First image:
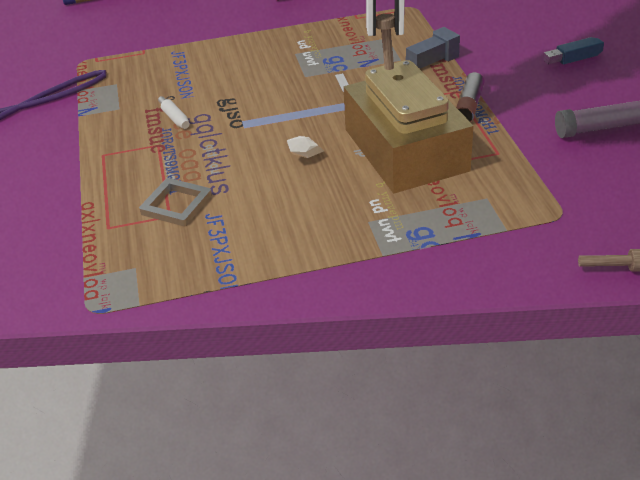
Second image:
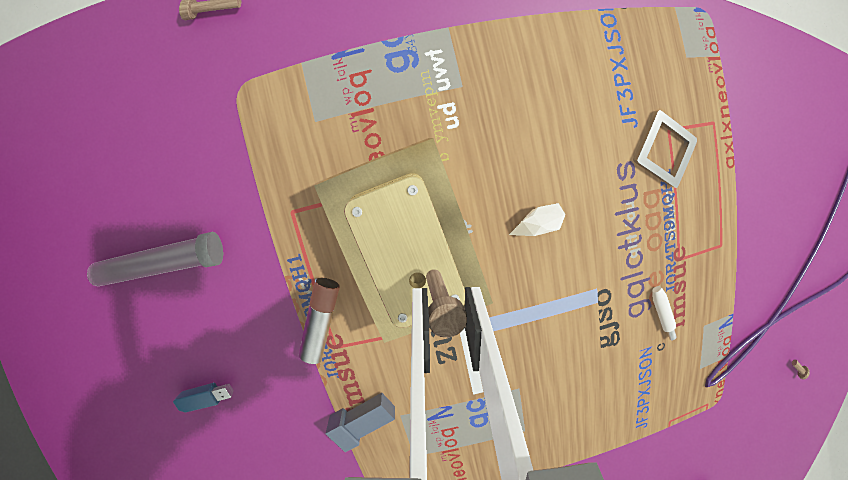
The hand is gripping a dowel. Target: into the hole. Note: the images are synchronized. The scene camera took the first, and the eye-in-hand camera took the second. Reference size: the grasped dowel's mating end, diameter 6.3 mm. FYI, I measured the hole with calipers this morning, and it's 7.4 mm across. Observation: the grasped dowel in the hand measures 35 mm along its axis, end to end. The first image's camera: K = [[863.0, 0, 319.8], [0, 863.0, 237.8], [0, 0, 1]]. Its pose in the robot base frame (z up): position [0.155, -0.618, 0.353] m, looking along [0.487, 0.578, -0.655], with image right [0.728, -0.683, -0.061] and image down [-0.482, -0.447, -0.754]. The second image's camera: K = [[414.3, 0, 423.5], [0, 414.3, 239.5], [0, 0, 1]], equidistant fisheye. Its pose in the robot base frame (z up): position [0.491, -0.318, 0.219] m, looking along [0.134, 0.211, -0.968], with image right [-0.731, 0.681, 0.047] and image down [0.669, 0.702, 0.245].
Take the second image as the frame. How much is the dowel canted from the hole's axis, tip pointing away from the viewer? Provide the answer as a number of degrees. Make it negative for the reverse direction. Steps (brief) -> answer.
If it were straight, the dowel would be seen about 20° from end-on
It's seen about 26° from end-on
Its rear end leans 26 - 20 = 6° away from the viewer, so its tip points toward the viewer
Answer: -6
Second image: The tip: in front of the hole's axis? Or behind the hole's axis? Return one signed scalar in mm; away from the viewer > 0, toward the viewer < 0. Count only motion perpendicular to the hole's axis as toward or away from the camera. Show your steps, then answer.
The second image: tip at (433, 276), hole at (417, 280)
The first image: tip at (389, 67), hole at (398, 77)
Let g be the gap along the axis, d the offset away from the second image's camera, and s the offset to the right in the second image
s ≈ 6.8 mm
In the second image it looks -1.0 mm out along the axis: 0.34 g + 0.94 d - 0.05 s = -1.0
In the first image it looks 6.4 mm out along the axis: 0.86 g + 0.5 d - 0.11 s = 6.4
Solving: g = 11.0 mm, d = -4.7 mm
Answer: -4.7
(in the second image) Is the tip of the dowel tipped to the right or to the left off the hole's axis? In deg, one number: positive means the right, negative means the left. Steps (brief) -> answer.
Tip at (433, 276)
30 mm back along its center line: (446, 314)
If it were straight, that would be at (439, 306)
The difference has a component of 5.1 px to the right
At about 2.99 px/mm, that's 5.1 / 2.99 = 1.7 mm
Its rear end leans asin(1.7 / 30) = 3° that way, so its tip points to the left
Answer: -3
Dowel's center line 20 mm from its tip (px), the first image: (386, 39)
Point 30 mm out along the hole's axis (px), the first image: (398, 37)
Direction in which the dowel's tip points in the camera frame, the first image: [0.13, 0.81, 0.57]
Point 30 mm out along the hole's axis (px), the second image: (420, 308)
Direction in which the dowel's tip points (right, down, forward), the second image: [-0.12, -0.34, 0.93]
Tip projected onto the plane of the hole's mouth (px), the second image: (431, 268)
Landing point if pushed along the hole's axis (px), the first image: (389, 82)
